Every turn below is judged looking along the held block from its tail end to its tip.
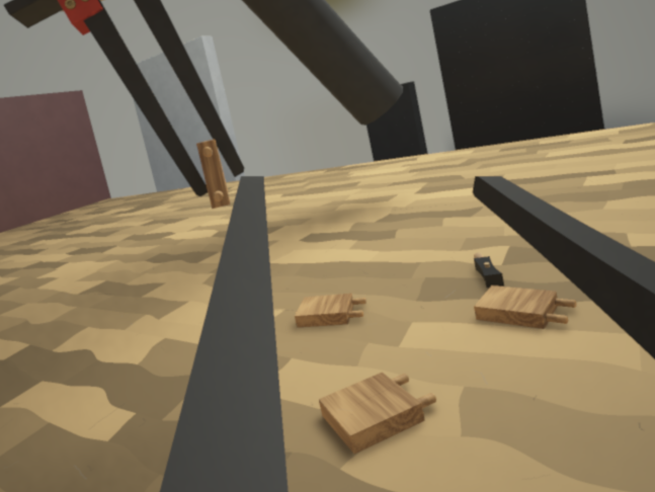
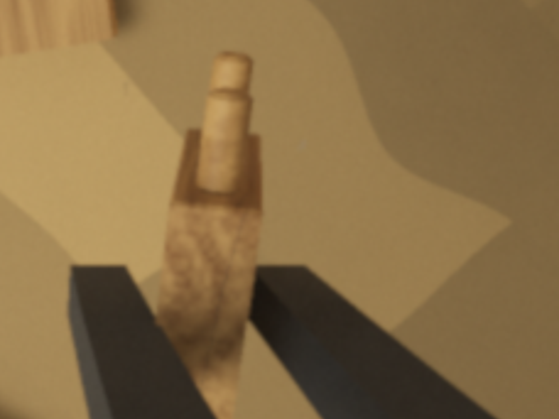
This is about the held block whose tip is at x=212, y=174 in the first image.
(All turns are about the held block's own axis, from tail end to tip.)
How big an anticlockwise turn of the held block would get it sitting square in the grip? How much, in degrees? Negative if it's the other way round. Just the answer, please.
-16

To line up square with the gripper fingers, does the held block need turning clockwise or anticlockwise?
Clockwise
